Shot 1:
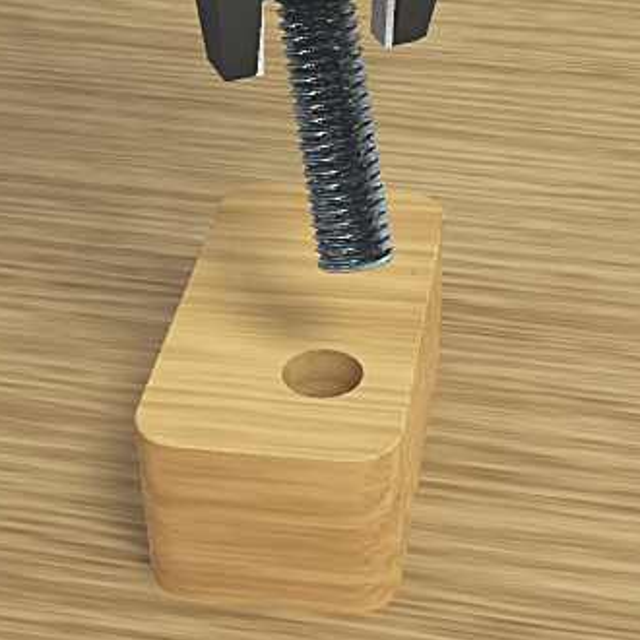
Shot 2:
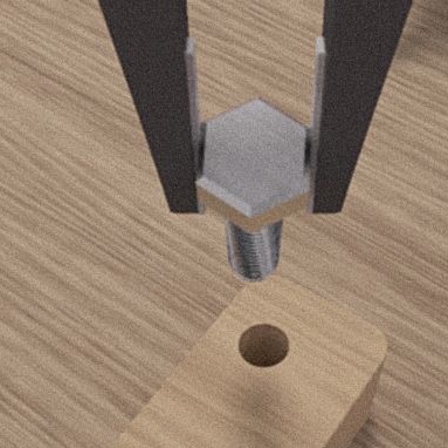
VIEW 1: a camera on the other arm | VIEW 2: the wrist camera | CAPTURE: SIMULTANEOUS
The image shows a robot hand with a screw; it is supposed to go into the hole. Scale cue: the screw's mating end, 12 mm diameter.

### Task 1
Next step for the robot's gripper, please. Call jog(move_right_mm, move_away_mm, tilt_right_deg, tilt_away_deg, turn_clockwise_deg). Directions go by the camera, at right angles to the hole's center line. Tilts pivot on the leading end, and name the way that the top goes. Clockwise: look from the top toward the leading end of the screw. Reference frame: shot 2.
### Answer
jog(2.6, -7.6, -1, 19, 0)
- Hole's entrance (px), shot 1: (322, 373)
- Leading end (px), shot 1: (356, 262)
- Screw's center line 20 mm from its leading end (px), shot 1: (335, 129)
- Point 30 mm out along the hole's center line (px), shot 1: (319, 212)
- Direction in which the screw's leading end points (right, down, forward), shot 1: [0.15, 0.92, 0.36]
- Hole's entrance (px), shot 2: (263, 345)
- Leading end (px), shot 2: (253, 257)
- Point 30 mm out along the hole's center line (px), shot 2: (265, 270)
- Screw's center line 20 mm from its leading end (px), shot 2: (253, 222)
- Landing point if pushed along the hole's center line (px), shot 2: (253, 320)
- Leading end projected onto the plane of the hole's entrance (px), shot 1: (357, 394)
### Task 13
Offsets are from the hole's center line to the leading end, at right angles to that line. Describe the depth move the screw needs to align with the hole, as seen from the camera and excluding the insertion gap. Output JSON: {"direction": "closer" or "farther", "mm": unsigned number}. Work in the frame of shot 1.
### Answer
{"direction": "farther", "mm": 5.9}
